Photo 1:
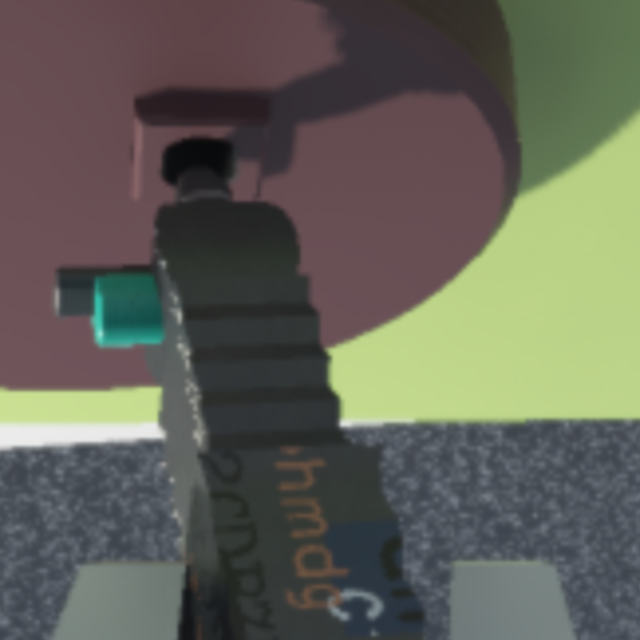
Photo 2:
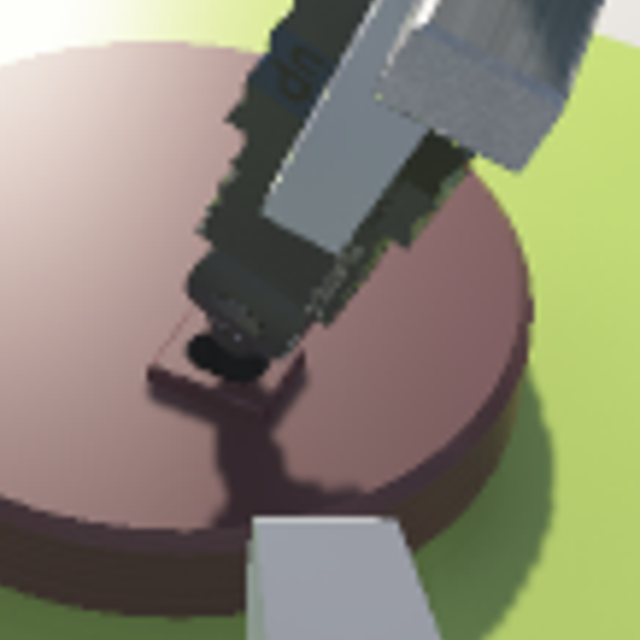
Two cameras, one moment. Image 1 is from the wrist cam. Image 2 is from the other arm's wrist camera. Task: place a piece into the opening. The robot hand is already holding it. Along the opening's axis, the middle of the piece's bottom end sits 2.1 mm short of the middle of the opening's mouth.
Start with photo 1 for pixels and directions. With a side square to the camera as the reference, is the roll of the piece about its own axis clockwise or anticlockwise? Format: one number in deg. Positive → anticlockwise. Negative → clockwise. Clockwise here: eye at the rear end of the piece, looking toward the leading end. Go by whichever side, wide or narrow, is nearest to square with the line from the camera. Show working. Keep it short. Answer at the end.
Across its leading end, its midline runs from (177, 190) to (216, 190)
Square to the camera, that would run from (177, 194) to (216, 186)
So it's rolled about 14° clockwise
Answer: -14
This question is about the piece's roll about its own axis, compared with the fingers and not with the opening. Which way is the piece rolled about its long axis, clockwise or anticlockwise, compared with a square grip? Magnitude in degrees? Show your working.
Across its leading end, its midline runs from (177, 190) to (216, 190)
Square in the fingers, that would run from (177, 193) to (216, 187)
So it's rolled about 11° clockwise
Answer: Clockwise, 11°
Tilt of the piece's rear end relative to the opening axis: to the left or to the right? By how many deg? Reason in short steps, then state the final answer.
Leading end at (197, 190)
30 mm back along its center line: (268, 527)
If it were straight, that would be at (211, 603)
The difference has a component of 58.6 px to the right
At about 16.08 px/mm, that's 58.6 / 16.08 = 3.6 mm
Its rear end leans asin(3.6 / 30) = 7° that way, so its leading end points to the left
Answer: Right, 7°
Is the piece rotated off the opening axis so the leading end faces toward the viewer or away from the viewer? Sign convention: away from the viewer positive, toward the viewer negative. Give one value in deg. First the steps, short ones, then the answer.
If it were straight, the piece would be seen about 62° from end-on
It's seen about 44° from end-on
Its rear end leans 62 - 44 = 18° toward the viewer, so its leading end points away from the viewer
Answer: 18
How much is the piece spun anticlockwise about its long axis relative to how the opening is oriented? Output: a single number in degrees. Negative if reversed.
-4
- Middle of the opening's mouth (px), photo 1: (200, 164)
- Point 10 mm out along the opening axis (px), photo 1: (205, 294)
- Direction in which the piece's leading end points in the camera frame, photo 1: [-0.23, -0.75, 0.62]
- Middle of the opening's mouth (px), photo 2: (227, 356)
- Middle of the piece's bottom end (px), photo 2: (232, 338)
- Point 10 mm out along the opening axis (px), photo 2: (234, 275)
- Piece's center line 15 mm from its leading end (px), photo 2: (284, 250)
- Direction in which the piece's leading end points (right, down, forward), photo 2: [-0.22, 0.49, 0.84]
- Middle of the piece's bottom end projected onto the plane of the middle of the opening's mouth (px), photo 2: (231, 355)
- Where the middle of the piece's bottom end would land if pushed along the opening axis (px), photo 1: (196, 163)
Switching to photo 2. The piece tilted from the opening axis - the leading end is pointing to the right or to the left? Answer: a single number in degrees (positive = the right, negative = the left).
-14
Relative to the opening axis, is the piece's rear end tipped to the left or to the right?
Right
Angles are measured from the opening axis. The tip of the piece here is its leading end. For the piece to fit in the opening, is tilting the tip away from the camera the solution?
No
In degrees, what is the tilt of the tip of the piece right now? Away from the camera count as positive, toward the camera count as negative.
+13°
